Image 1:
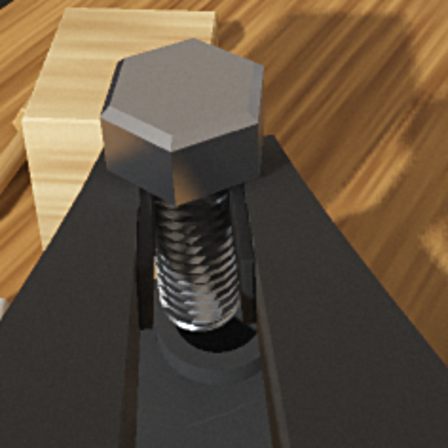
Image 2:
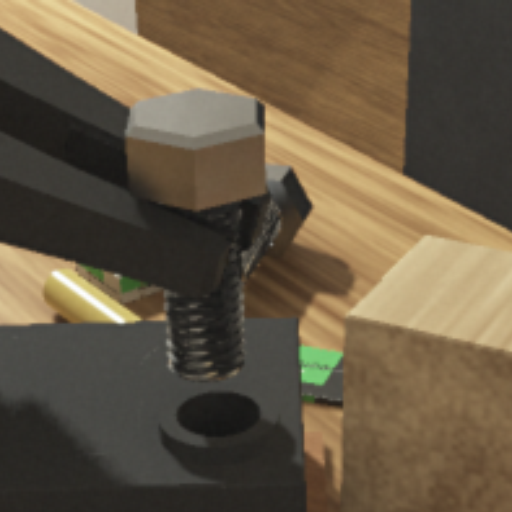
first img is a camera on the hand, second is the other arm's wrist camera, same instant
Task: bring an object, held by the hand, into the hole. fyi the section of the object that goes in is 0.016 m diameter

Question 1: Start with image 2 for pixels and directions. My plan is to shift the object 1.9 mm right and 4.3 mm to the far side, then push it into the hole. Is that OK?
Not yet. That move goes the wrong way. Move the object 1.9 mm right and 4.3 mm to the near side. Then slide it straight in.
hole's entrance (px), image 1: [217, 314]
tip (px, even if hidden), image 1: [201, 298]
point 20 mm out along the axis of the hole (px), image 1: [215, 243]
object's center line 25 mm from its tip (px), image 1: [193, 203]
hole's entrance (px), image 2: [218, 413]
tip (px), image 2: [206, 364]
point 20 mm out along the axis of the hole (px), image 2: [214, 327]
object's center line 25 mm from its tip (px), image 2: [201, 250]
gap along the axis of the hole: 9.2 mm
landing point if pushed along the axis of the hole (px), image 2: [208, 402]
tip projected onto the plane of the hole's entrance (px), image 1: [202, 330]

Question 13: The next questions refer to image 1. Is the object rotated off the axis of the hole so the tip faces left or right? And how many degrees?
1.5° right
